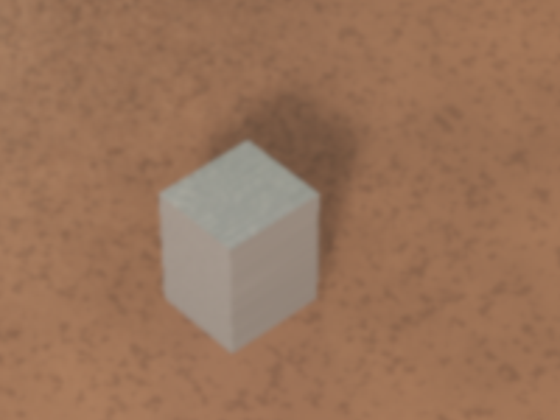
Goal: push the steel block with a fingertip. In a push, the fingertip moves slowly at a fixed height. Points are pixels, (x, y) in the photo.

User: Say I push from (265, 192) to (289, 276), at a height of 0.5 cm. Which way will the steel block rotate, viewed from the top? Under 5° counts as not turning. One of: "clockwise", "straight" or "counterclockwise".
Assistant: clockwise
